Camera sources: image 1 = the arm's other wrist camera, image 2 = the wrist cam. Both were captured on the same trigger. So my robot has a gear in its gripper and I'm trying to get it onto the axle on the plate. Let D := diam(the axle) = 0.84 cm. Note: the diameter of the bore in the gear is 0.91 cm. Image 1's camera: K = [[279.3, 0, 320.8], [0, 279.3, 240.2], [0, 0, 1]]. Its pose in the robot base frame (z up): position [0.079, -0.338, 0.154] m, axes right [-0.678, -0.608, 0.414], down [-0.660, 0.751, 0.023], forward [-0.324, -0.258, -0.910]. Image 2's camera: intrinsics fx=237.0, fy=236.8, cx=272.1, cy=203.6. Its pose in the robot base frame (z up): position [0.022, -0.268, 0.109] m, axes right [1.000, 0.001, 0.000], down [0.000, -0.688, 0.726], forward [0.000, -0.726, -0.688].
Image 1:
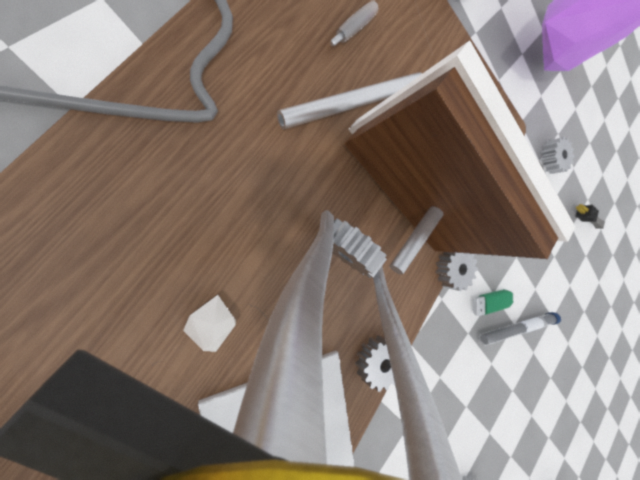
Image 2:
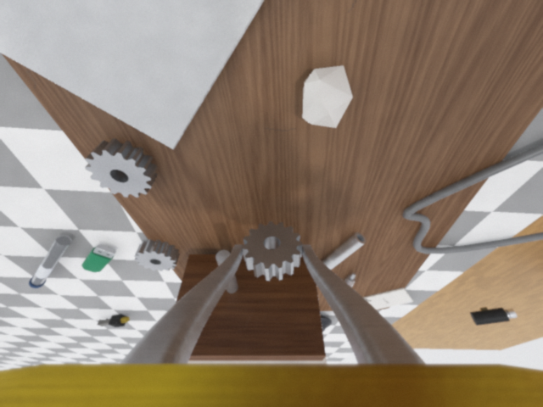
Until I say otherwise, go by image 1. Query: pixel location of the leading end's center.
[358, 240]
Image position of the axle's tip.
[396, 269]
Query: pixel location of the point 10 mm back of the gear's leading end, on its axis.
[346, 256]
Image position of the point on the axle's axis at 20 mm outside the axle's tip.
[375, 299]
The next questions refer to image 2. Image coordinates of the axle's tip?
[223, 256]
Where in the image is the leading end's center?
[272, 255]
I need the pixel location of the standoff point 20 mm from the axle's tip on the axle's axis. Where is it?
[217, 235]
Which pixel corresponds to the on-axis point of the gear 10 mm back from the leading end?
[272, 243]
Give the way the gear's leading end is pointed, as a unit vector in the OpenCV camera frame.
[0.04, 0.75, 0.66]
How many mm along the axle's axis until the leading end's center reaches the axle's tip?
5 mm
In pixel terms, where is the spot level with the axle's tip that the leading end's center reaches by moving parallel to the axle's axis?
[272, 259]
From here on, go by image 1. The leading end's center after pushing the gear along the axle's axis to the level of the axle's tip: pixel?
[364, 233]
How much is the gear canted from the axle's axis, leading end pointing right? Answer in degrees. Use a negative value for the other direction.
+0.6
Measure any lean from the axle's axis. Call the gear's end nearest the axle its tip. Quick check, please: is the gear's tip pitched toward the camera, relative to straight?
Yes
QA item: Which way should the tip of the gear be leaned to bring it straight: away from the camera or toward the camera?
The tip should be leaned 5.5° away from the camera.
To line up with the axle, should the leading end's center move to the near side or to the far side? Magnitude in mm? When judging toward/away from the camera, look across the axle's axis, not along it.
17 mm to the far side
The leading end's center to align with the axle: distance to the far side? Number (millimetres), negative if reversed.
+17
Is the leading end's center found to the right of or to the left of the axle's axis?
Left
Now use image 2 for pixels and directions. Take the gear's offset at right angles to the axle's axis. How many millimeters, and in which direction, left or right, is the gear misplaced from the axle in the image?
28 mm, right
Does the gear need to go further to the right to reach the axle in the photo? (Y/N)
N
